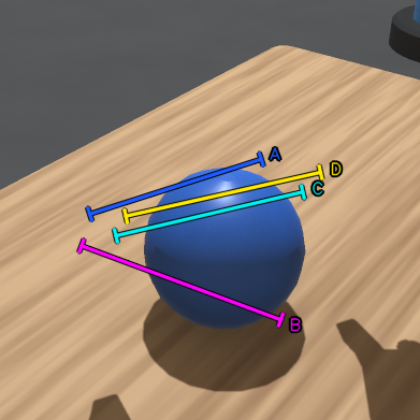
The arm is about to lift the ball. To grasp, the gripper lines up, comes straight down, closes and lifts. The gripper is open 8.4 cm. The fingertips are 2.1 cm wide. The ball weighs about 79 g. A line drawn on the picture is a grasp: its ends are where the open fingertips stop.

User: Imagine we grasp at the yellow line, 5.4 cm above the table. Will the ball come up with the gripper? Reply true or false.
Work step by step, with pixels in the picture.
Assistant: Open fingertips: (125, 216) and (320, 172)
Way in: clear.
The fingers overlap it by 0.9 cm from their tips.
They meet a corner or a slope.
That's too steep for friction to hold.
Answer: false
